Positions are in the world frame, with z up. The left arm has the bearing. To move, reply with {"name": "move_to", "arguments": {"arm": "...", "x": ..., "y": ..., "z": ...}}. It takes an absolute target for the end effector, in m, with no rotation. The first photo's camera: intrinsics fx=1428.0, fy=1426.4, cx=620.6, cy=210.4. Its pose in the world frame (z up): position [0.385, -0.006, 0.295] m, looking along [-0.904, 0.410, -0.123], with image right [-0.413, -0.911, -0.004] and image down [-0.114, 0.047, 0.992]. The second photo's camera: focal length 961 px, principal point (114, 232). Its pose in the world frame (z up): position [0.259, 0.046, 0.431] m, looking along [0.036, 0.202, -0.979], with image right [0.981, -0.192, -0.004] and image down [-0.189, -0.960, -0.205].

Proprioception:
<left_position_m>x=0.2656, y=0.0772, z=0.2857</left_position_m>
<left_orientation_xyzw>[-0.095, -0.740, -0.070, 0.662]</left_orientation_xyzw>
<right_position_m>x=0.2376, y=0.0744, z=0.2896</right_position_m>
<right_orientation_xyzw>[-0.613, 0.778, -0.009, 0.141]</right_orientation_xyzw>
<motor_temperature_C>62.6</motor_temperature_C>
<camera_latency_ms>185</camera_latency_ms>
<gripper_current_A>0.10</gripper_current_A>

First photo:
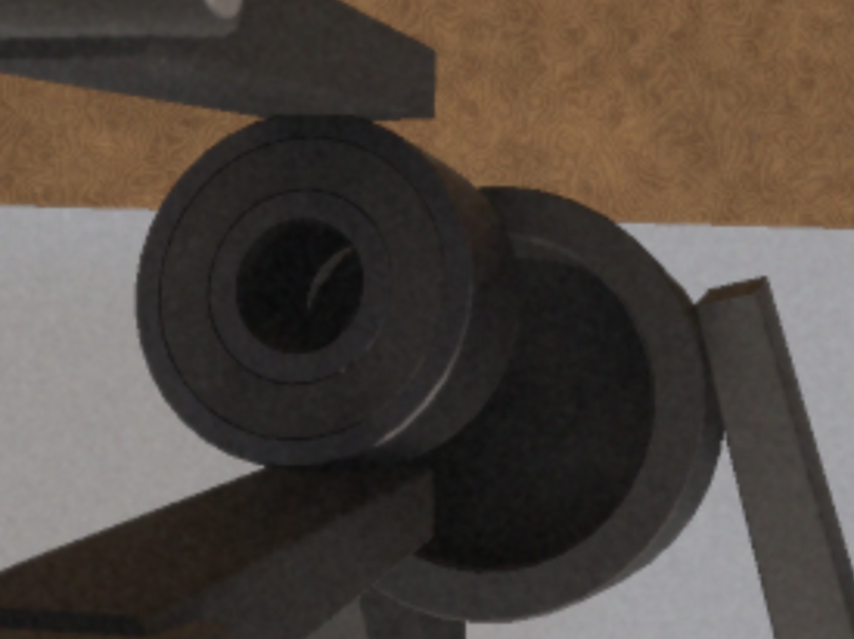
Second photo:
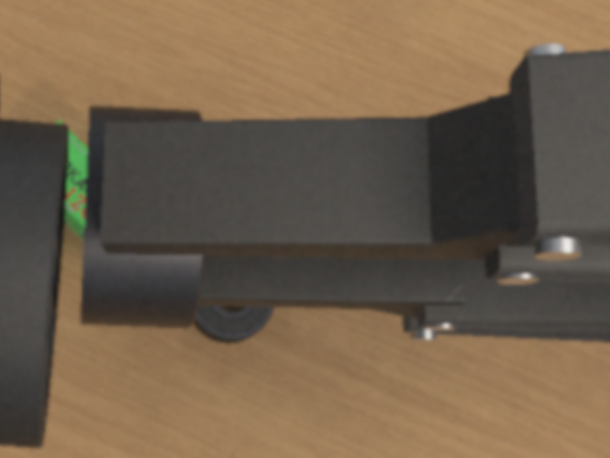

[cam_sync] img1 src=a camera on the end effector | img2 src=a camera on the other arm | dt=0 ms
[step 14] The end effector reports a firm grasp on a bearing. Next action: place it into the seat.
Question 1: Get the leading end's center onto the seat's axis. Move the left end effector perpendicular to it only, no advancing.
{"name": "move_to", "arguments": {"arm": "left", "x": 0.2628, "y": 0.0649, "z": 0.2953}}
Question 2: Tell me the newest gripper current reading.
0.10 A
